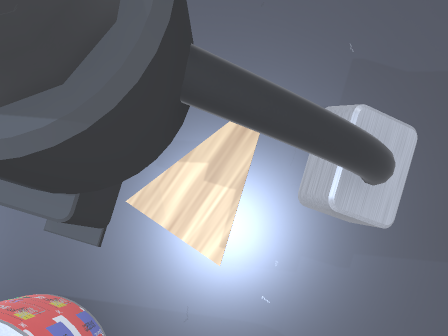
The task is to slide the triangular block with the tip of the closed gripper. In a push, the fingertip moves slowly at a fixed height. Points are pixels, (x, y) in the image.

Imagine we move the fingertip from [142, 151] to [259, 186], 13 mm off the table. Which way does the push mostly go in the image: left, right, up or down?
right

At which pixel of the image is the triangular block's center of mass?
[207, 188]

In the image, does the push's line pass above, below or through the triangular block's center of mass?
Above it

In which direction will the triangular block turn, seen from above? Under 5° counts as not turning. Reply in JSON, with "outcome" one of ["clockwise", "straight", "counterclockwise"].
{"outcome": "clockwise"}
